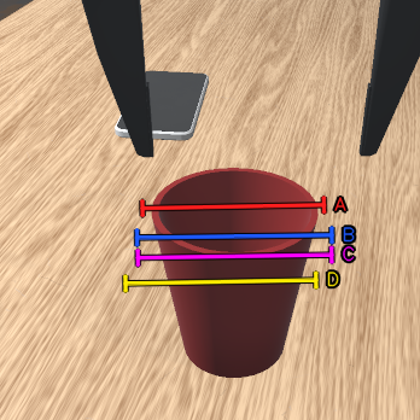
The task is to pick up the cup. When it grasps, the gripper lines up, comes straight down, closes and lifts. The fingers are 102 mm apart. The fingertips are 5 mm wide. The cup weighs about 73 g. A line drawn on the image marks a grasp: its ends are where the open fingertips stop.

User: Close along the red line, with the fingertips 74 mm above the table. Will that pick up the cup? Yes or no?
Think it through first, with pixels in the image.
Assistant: Open fingertips: (142, 208) and (323, 204)
Way in: clear.
The fingers overlap it by 19 mm from their tips.
They meet a corner or a slope.
That's too steep for friction to hold.
Answer: No
